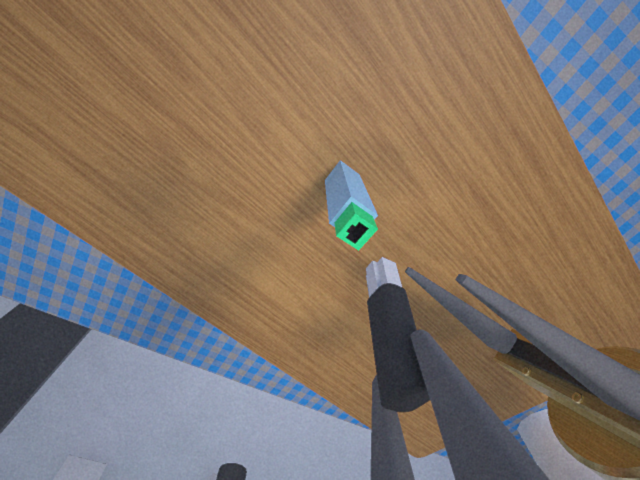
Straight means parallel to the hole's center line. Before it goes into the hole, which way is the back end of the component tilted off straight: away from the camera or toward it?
The back end is tilted 7° away from the camera.
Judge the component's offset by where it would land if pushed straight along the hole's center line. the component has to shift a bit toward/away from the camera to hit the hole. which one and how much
away, 4.8 mm
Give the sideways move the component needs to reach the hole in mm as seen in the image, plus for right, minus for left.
-5.5 mm
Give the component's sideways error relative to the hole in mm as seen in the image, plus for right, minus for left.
+5.5 mm
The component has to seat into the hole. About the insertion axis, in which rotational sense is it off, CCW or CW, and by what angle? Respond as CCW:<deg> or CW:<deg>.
CCW:8
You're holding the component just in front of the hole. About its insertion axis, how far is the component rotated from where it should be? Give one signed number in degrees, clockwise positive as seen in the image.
-8°
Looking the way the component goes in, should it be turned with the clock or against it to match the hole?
With it
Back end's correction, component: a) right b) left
a
